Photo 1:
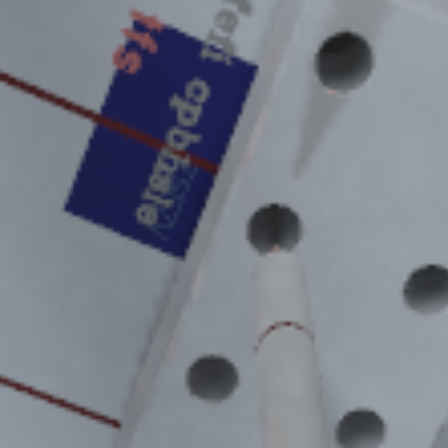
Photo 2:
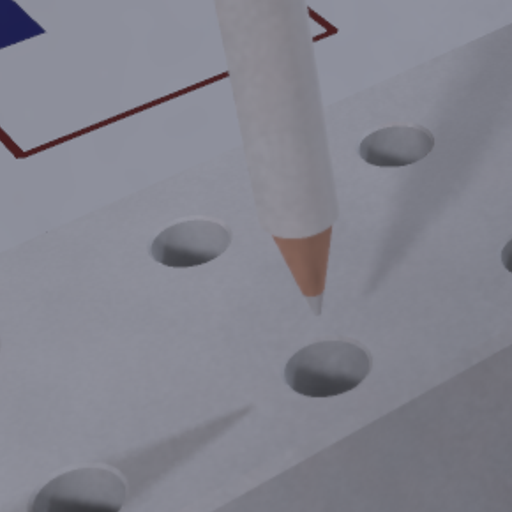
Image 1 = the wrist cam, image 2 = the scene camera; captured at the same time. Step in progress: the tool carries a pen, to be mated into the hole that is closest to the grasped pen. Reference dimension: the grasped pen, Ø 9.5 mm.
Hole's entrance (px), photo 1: x=274, y=231
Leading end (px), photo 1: x=276, y=246
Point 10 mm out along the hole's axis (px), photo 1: x=276, y=249
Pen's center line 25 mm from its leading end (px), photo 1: x=280, y=295
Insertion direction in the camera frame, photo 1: [0.00, -0.52, 0.85]
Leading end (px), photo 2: x=317, y=313
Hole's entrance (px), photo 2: x=326, y=365
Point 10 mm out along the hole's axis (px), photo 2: x=315, y=304
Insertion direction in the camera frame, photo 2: [0.03, 0.76, 0.65]
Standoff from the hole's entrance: 8.6 mm
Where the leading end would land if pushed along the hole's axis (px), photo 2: x=326, y=365
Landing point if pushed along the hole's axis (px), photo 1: x=274, y=231

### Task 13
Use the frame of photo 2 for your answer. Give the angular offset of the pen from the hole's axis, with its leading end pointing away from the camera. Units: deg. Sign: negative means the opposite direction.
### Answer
0

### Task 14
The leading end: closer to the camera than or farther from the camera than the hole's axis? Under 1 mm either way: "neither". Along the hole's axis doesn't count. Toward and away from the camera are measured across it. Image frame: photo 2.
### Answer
neither
